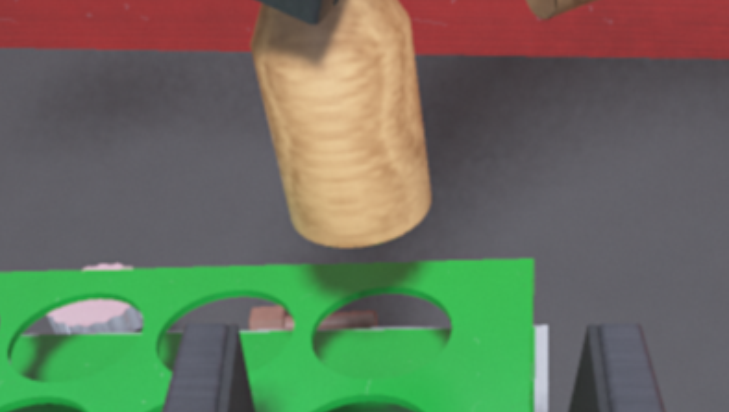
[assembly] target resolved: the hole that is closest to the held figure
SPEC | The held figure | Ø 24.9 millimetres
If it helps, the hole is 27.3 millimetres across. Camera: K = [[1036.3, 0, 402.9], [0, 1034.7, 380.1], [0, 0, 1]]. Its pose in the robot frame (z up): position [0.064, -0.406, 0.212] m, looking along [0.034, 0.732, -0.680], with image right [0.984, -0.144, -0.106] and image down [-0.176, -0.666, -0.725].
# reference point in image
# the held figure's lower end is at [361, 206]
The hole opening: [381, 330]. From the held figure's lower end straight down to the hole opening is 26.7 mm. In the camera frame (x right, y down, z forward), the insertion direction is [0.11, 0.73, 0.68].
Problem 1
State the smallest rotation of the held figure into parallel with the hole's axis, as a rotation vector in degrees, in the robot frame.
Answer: [0, 1, 0]

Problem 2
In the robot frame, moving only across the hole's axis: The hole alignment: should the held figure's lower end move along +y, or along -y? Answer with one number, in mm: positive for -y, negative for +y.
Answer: 3

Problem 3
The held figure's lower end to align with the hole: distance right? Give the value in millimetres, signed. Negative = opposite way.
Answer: 0

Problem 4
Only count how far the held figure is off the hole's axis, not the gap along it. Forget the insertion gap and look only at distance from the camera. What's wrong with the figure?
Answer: Too far from the camera.

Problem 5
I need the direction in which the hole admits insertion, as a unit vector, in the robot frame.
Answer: [0.00, 0.00, -1.00]

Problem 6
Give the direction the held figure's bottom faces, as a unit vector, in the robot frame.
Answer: [0.02, 0.01, -1.00]
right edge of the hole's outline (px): [451, 319]
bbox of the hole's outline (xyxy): [310, 286, 451, 379]
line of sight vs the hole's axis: 50 degrees
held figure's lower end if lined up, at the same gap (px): [362, 214]
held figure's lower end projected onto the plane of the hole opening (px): [379, 322]
